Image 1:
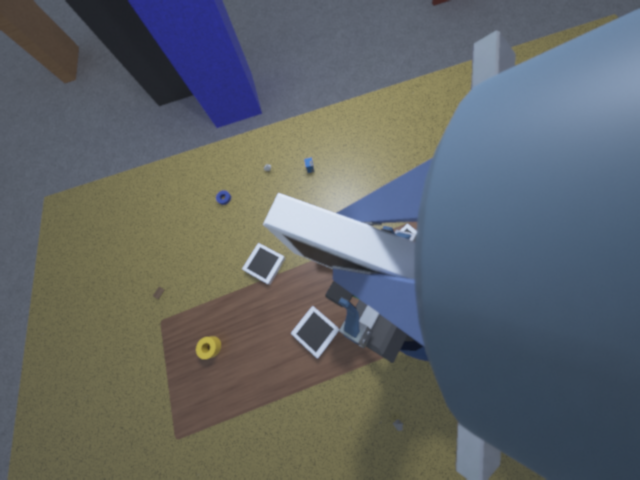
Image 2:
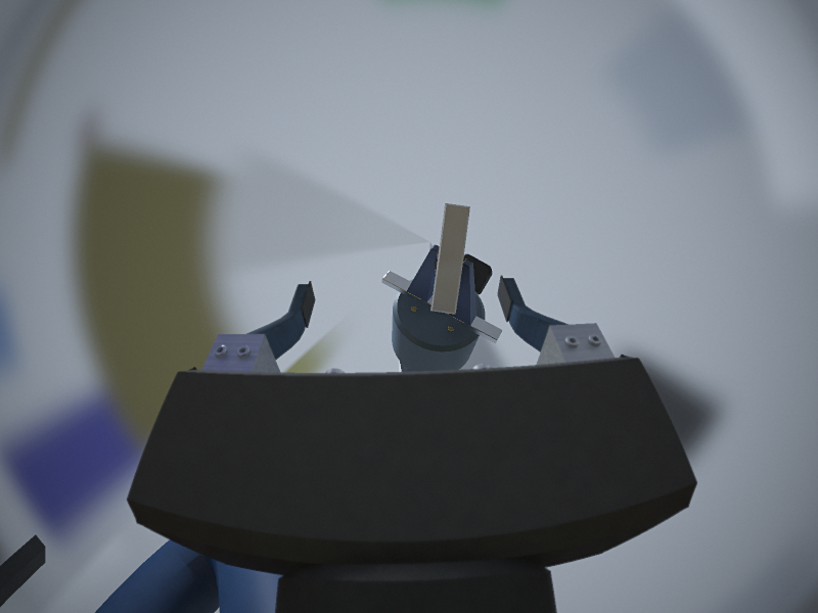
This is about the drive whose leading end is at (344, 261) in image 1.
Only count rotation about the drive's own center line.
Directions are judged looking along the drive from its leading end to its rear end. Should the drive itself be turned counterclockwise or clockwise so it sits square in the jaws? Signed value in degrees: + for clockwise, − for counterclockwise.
18
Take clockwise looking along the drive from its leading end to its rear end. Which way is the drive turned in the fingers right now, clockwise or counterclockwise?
counterclockwise
